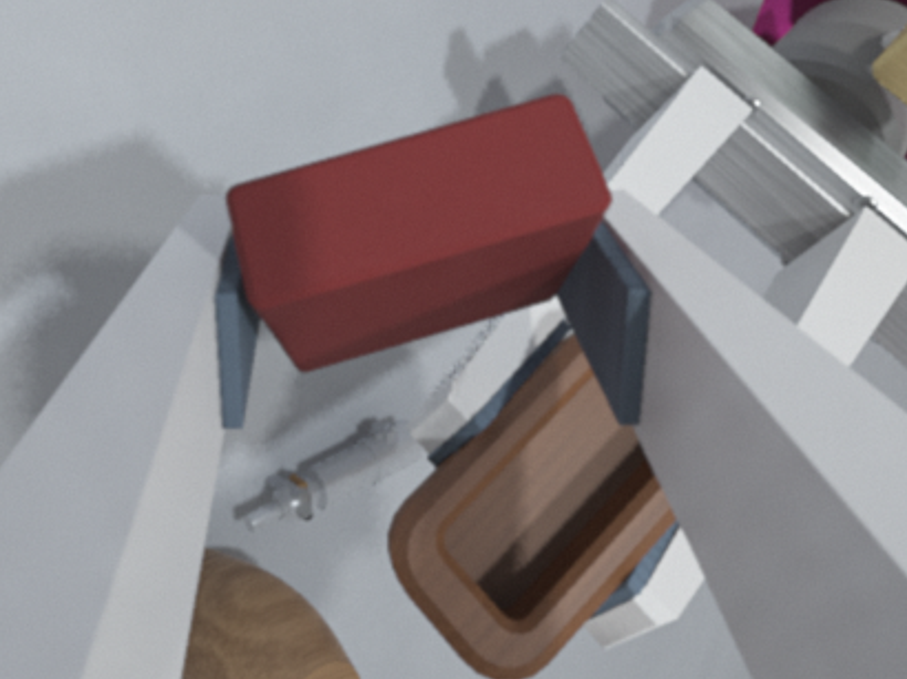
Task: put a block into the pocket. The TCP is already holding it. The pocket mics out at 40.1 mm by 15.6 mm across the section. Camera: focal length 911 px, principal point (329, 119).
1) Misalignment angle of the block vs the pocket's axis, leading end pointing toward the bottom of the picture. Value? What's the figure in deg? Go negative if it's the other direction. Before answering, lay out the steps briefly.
Leading end at (414, 291)
30 mm back along its center line: (414, 227)
If it were straight, that would be at (432, 245)
The difference has a component of 18.3 px toward the top of the picture
At about 8.65 px/mm, that's 18.3 / 8.65 = 2.1 mm
Its rear end leans asin(2.1 / 30) = 4° that way, so its leading end points toward the bottom of the picture
=> 4
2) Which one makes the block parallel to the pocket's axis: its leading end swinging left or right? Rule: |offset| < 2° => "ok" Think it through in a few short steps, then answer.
Leading end at (414, 291)
30 mm back along its center line: (414, 227)
If it were straight, that would be at (432, 245)
The difference has a component of 17.1 px left
At about 8.82 px/mm, that's 17.1 / 8.82 = 1.9 mm
Its rear end leans asin(1.9 / 30) = 4° that way, so its leading end points right
=> left
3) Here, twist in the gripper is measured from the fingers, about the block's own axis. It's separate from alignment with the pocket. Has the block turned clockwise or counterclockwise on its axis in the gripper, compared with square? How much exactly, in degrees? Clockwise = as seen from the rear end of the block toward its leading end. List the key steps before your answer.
Across its leading end, its midline runs from (291, 327) to (535, 256)
Square in the fingers, that would run from (287, 294) to (543, 287)
So it's rolled about 15° counterclockwise
=> counterclockwise, 15°
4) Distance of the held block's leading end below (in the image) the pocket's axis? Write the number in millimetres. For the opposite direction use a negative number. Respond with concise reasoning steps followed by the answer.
Leading end at (414, 291), pocket at (573, 481)
Gap along the axis ≈ 11.4 mm
Pushed straight in, it lands at (408, 304)
Its miss has a component of 177.3 px toward the top of the picture
Scale that way ≈ 6.92 px/mm
Offset = 177.3 / 6.92 = 25.6 mm
=> -25.6
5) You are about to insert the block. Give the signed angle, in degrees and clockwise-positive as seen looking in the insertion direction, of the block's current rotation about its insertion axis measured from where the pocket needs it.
+27°
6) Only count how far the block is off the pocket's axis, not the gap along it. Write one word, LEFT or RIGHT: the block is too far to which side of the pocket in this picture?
LEFT
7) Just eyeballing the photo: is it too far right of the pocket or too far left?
It's too far left.
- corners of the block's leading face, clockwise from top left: (281, 286), (520, 217), (550, 295), (301, 368)
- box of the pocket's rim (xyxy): [437, 345, 704, 631]
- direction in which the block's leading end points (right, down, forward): [0.08, 0.41, 0.91]
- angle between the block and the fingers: 41°
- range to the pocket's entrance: 14.7 cm
